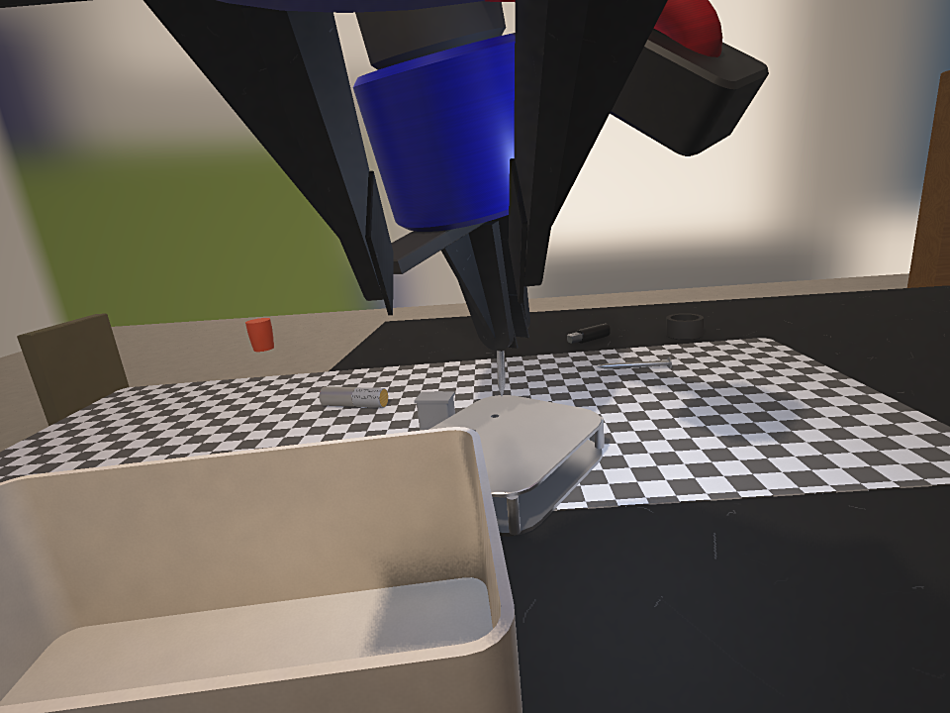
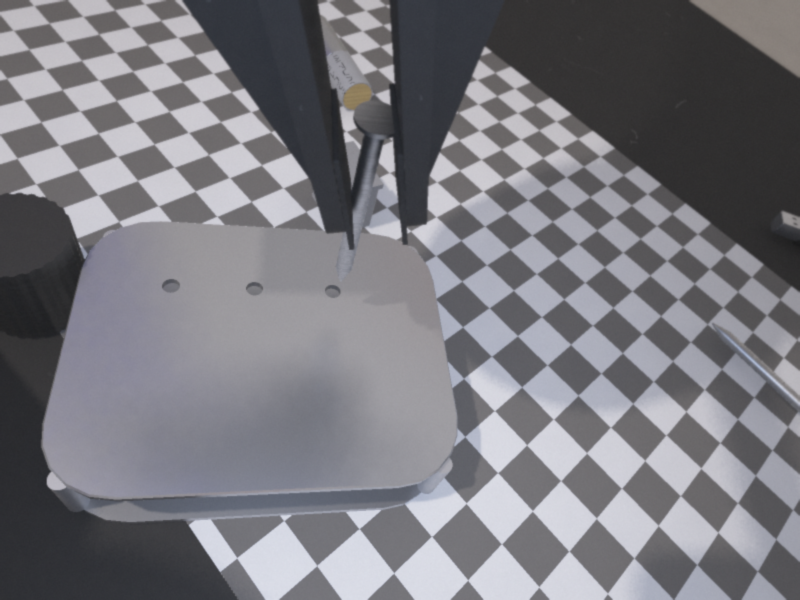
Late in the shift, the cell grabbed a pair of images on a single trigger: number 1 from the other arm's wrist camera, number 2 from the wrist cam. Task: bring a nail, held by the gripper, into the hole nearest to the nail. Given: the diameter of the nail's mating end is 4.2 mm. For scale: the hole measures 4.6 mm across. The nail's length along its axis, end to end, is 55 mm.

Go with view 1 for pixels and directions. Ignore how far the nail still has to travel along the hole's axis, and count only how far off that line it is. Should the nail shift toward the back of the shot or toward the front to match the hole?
Toward the back
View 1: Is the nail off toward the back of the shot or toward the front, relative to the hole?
Toward the front
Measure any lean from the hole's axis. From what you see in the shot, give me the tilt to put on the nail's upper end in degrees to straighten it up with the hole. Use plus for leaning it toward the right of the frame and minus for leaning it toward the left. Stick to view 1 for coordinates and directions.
-3°
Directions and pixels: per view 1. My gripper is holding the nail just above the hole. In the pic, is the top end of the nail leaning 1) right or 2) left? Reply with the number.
1
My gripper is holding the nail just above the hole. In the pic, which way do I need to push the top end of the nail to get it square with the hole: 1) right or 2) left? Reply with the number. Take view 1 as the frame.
2
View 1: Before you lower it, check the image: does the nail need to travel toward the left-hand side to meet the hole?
Yes
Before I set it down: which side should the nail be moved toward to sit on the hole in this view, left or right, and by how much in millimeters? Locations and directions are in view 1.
Left, 4.7 millimeters
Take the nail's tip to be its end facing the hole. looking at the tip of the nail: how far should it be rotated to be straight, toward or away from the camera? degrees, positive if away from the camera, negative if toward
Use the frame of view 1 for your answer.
-2°
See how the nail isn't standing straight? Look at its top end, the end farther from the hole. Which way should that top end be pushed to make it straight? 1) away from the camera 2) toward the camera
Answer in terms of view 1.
1
